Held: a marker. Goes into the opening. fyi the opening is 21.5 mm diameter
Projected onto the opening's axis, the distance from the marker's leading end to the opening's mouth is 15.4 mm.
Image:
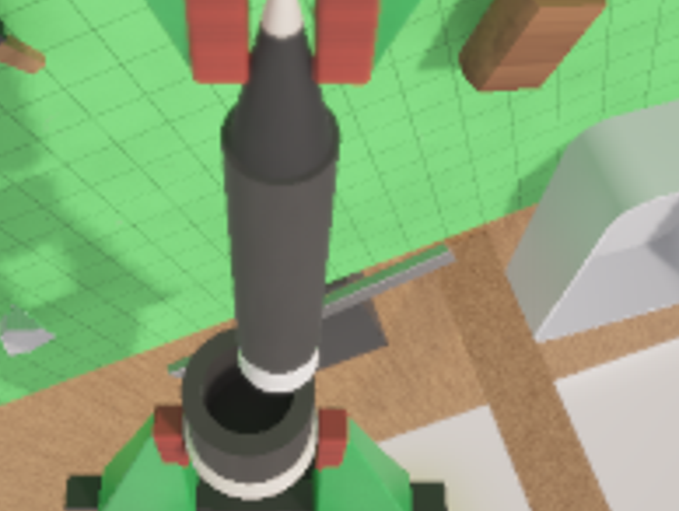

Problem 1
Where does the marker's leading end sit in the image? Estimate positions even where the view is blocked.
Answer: (278, 355)
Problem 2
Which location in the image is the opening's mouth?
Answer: (248, 388)
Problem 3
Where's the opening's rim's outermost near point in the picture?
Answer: (249, 434)
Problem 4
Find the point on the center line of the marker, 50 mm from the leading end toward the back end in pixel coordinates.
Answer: (279, 246)
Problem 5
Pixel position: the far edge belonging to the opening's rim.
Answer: (247, 344)
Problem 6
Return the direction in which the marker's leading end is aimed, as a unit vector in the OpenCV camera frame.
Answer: [0.02, 0.55, 0.83]
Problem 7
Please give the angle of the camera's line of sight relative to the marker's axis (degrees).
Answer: 22 deg
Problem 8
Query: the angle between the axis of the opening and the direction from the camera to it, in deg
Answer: 20 deg
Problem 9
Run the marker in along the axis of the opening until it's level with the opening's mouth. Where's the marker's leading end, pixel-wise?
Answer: (277, 380)
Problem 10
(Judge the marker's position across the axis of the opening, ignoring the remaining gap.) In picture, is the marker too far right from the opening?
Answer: Yes
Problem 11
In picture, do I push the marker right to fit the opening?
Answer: No
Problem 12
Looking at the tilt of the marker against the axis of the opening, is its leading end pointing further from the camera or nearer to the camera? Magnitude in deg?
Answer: 0 deg
